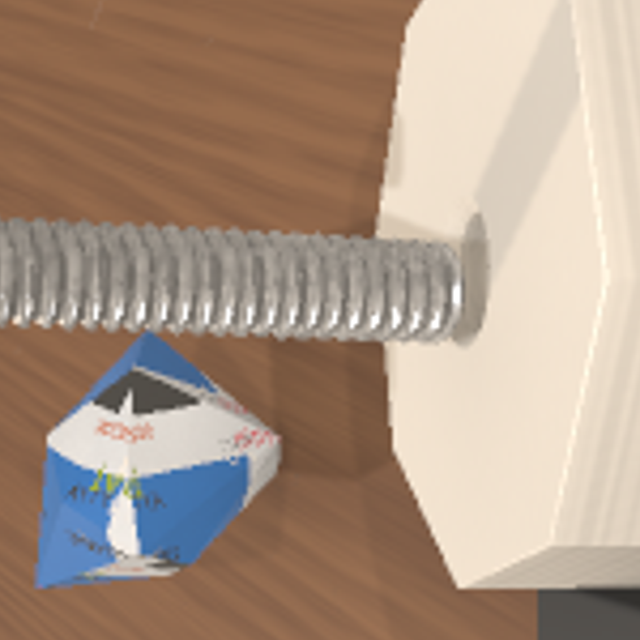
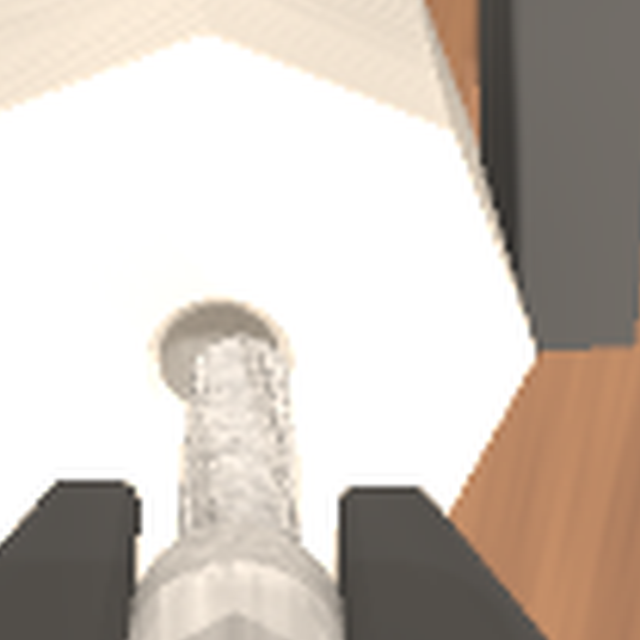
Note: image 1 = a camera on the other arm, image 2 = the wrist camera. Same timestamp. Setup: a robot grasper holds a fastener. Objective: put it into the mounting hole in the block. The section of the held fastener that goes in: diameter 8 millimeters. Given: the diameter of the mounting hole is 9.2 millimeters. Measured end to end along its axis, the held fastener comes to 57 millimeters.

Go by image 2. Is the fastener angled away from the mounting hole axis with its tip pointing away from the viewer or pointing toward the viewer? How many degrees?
13° away
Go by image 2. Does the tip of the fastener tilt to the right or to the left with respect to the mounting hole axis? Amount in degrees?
2° right
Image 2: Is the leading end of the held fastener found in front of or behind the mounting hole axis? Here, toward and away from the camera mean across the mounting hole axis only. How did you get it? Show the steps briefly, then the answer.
Image 2: tip at (241, 383), mounting hole at (218, 365)
Image 1: tip at (440, 292), mounting hole at (463, 272)
Let g be the gap along the axis, d the offset away from image 2's camera, and s the offset to the right in image 2
s ≈ 1.5 mm
In image 2 it looks 1.5 mm out along the axis: 0.48 g + 0.88 d - 0.01 s = 1.5
In image 1 it looks 1.7 mm out along the axis: 0.95 g + 0.31 d - 0.01 s = 1.7
Solving: g = 1.5 mm, d = 0.9 mm
=> Behind
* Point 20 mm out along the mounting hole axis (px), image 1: (200, 268)
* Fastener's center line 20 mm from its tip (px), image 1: (194, 280)
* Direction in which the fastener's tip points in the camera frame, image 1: [0.96, 0.05, 0.27]
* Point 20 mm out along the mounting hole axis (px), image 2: (228, 503)
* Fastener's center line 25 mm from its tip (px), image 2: (239, 488)
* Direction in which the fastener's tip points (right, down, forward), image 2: [0.04, -0.29, 0.96]
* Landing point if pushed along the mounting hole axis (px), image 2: (240, 373)
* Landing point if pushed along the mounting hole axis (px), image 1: (460, 292)
